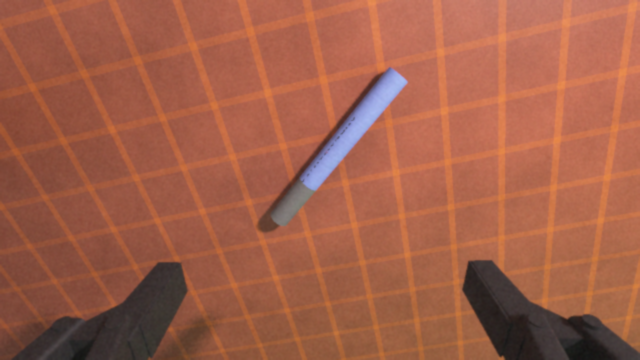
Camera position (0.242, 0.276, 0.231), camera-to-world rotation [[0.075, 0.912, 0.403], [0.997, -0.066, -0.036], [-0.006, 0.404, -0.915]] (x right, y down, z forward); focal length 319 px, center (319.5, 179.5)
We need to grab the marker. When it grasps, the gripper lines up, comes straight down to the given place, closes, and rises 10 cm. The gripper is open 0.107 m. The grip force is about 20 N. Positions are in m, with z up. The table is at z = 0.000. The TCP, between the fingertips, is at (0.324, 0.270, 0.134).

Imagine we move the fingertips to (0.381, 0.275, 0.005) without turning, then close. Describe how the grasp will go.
A finger catches its edge, and pushes it aside.

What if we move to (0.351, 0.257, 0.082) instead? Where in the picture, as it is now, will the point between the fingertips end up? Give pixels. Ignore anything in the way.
(302, 251)

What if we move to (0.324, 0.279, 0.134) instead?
(347, 274)

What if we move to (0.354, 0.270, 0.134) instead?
(329, 331)
